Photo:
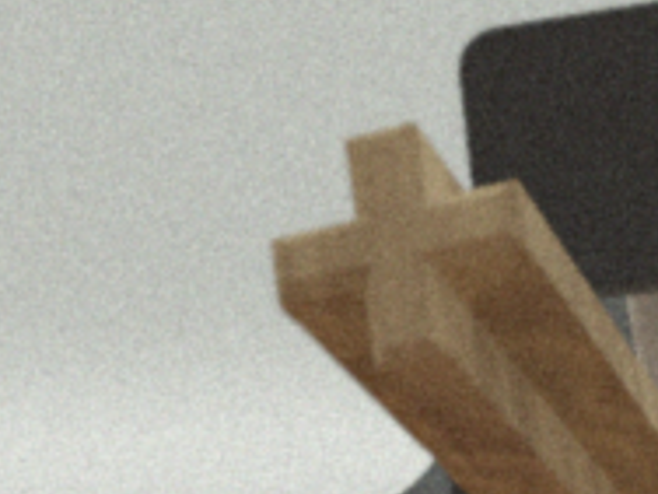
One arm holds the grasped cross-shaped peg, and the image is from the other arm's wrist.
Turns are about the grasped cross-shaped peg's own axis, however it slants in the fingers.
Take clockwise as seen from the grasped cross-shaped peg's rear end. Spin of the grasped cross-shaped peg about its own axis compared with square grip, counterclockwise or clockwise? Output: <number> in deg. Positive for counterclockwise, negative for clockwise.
-5
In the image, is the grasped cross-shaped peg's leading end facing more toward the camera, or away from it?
toward
